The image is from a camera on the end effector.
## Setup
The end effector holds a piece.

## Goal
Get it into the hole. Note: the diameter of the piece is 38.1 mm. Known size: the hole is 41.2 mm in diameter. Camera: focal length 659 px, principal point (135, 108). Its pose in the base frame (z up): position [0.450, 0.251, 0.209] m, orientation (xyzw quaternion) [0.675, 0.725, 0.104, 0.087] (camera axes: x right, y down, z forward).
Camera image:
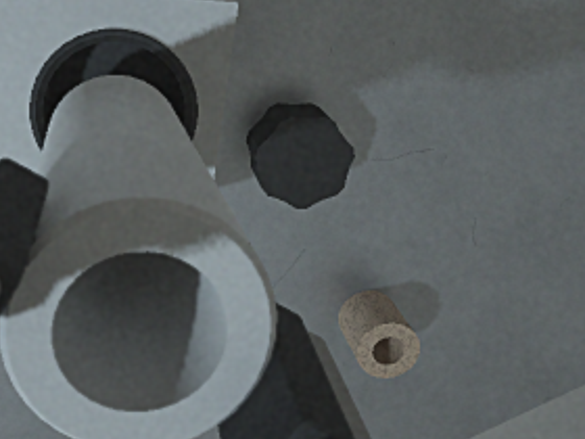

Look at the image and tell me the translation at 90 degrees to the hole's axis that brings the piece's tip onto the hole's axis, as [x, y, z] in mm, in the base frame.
[-7.3, -0.7, 0.0]

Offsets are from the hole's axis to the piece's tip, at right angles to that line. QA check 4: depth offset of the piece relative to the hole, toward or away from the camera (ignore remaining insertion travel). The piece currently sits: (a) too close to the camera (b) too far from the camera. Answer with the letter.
b

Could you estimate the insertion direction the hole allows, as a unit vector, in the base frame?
[0.00, 0.00, -1.00]

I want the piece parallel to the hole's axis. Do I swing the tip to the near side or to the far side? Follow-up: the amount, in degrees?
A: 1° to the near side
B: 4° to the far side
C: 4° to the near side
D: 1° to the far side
C

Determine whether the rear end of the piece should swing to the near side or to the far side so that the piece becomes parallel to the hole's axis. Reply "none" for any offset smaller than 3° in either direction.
far side

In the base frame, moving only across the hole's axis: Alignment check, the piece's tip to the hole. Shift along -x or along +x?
-x

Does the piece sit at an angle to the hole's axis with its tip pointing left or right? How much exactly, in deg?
left, 3°

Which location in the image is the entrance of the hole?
(113, 113)

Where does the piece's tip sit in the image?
(114, 140)

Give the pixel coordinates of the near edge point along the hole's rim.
(118, 42)

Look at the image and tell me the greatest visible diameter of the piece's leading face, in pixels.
133 px

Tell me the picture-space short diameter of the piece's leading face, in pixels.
128 px

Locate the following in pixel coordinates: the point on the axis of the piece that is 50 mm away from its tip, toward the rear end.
(122, 200)

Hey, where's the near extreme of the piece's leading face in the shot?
(118, 75)

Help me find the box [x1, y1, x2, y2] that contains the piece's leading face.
[47, 75, 180, 203]

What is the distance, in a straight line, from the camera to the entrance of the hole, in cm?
18.9 cm

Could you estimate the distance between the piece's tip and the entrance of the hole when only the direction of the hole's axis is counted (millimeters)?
2.5 mm

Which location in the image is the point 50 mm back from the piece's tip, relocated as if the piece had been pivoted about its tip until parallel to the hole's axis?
(110, 214)

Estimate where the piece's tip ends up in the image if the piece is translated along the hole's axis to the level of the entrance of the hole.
(114, 137)
